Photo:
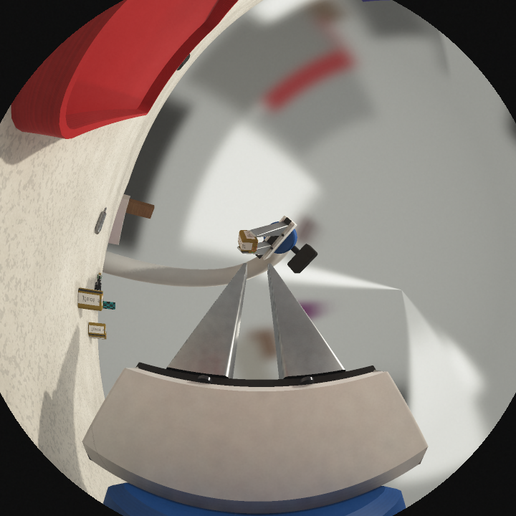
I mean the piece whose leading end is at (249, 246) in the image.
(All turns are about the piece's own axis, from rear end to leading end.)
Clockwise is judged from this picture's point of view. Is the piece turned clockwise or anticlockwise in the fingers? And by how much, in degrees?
Anticlockwise, 29°
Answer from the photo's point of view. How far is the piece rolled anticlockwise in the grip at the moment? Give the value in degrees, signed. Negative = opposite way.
29
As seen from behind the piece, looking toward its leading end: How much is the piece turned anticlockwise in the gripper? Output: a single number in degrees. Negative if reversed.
-29
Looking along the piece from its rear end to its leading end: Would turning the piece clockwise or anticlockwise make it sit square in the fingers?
Anticlockwise
